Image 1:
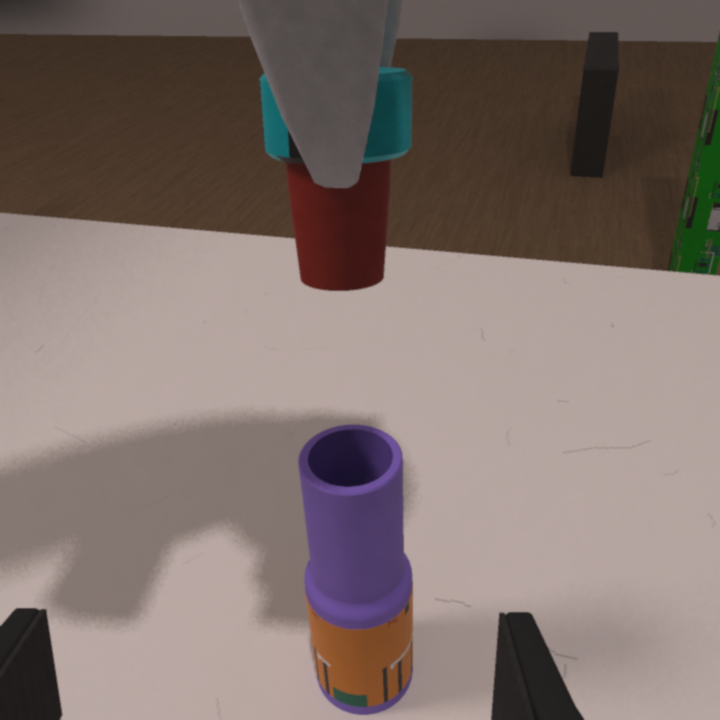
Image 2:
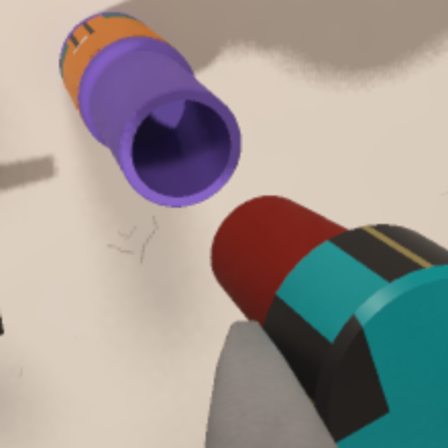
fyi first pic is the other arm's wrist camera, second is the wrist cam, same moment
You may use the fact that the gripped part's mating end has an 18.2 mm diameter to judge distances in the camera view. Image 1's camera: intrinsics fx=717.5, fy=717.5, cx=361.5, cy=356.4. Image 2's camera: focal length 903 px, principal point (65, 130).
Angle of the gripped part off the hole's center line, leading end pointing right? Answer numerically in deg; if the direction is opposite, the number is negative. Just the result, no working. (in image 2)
-9
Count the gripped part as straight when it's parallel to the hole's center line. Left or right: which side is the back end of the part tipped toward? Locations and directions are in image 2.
Right
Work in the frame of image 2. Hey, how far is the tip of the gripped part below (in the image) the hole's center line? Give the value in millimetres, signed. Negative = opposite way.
0.7
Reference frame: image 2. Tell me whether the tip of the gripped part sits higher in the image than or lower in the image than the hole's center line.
lower
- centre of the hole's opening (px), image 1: (350, 456)
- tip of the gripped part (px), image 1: (342, 277)
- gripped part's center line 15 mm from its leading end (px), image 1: (339, 196)
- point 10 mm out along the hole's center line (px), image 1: (347, 421)
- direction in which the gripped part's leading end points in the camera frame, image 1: [0.02, 0.91, 0.42]
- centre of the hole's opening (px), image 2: (181, 149)
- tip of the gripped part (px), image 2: (261, 248)
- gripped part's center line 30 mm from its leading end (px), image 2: (394, 355)
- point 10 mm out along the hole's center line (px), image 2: (195, 166)
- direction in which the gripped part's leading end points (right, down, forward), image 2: [-0.28, -0.26, 0.92]
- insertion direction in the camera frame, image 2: [-0.12, -0.27, 0.95]
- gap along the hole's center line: 44.5 mm
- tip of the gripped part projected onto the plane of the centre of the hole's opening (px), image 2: (183, 152)
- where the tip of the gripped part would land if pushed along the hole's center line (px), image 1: (353, 455)
